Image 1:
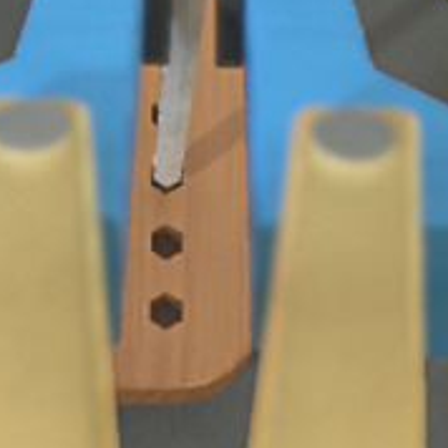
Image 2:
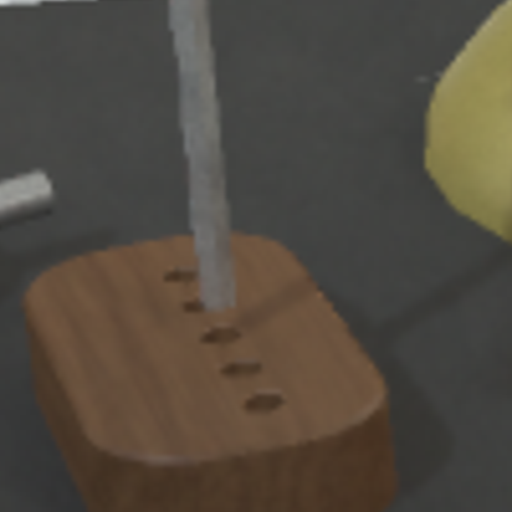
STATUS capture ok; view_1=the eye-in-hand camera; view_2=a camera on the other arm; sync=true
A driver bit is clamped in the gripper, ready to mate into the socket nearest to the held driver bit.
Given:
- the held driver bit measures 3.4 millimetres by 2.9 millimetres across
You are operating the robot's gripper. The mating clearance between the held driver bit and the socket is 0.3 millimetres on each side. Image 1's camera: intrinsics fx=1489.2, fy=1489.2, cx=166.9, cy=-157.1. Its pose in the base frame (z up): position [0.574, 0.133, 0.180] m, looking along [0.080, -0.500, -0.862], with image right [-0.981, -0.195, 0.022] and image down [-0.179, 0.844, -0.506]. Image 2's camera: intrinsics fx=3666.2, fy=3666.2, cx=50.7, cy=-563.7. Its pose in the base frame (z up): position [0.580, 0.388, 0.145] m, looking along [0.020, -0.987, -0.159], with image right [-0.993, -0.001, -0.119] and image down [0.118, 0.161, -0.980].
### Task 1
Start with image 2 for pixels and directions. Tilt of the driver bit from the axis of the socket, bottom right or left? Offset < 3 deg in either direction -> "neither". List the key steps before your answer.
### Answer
Bottom at [218, 304]
20 mm back along its center line: [197, 90]
If it were straight, that would be at [193, 89]
The difference has a component of 3.8 px right
At about 11.4 px/mm, that's 3.8 / 11.4 = 0.3 mm
Its top leans asin(0.3 / 20) = 1° that way, so its bottom points left
Final answer: neither
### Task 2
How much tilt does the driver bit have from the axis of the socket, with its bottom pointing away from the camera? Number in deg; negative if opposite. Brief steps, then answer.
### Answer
Bottom at [218, 304]
20 mm back along its center line: [197, 90]
If it were straight, that would be at [193, 89]
The difference has a component of 1.6 px towards the camera
At about 3.86 px/mm, that's 1.6 / 3.86 = 0.4 mm
Its top leans asin(0.4 / 20) = 1° that way, so its bottom points away from the camera
Final answer: 1
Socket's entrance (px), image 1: [166, 176]
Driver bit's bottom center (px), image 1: [167, 172]
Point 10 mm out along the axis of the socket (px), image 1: [168, 147]
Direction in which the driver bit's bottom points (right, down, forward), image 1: [-0.03, 0.49, 0.87]
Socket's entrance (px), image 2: [221, 335]
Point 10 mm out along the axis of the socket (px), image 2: [208, 228]
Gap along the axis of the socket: 3.2 mm
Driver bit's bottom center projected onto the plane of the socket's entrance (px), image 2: [222, 338]
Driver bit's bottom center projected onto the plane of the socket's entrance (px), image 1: [166, 181]
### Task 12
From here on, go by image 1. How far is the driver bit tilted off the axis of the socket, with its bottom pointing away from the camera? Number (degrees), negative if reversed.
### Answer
1
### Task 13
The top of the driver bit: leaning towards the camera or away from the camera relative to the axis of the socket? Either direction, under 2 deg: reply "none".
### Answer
none
